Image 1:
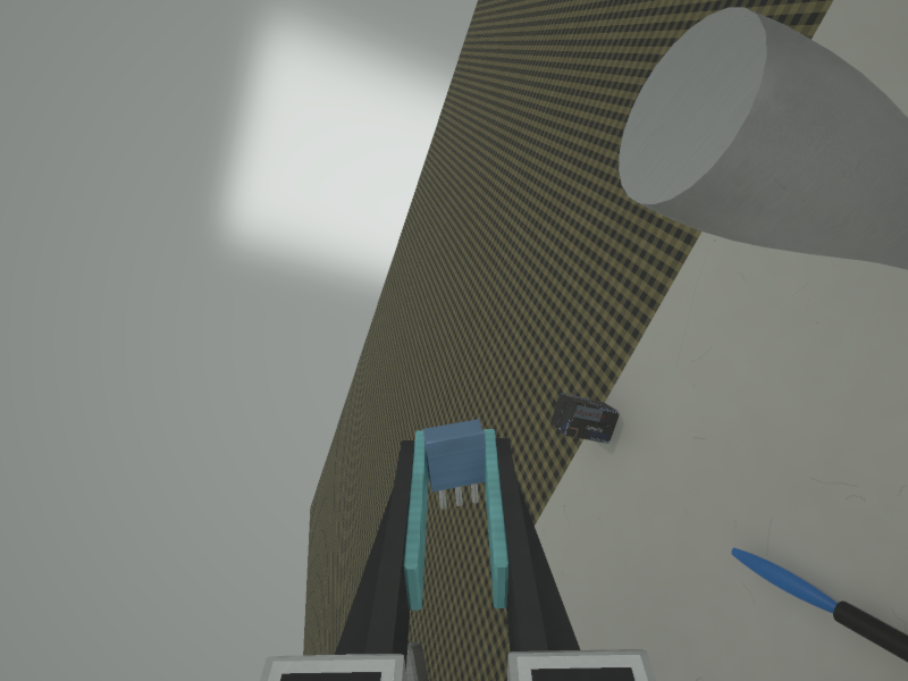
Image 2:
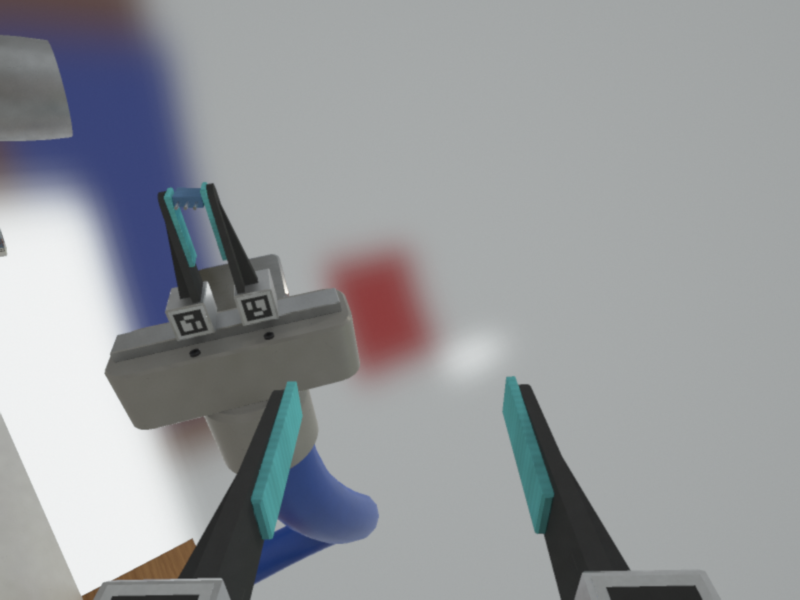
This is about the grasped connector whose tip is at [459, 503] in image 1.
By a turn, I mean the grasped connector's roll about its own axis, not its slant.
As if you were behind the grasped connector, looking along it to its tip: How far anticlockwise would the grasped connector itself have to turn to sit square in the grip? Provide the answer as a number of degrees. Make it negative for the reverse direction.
-11
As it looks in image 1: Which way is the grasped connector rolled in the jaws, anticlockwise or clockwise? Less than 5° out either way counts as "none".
Anticlockwise
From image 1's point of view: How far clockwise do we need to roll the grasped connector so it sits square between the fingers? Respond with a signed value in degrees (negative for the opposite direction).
11
